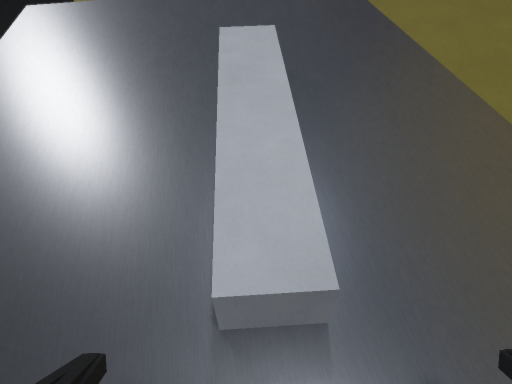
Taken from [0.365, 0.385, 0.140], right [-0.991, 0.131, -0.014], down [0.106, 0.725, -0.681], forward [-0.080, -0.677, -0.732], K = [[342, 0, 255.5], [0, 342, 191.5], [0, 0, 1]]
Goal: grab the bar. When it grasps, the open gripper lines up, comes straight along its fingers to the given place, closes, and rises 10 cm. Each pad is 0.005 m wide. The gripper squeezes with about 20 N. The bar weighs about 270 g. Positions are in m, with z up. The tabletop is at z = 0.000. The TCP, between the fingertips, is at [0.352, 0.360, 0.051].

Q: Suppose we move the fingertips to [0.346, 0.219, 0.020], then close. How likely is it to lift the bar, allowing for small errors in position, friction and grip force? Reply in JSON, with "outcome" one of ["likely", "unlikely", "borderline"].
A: {"outcome": "likely"}

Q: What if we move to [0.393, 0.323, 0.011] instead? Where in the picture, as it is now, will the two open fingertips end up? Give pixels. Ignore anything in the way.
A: [47, 310] and [289, 307]

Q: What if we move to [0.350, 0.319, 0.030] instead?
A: [150, 261] and [407, 258]

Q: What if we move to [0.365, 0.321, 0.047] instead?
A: [90, 243] and [381, 239]

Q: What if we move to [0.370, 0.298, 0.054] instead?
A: [80, 181] and [346, 177]

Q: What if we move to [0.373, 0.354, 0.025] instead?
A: [69, 377] and [378, 374]
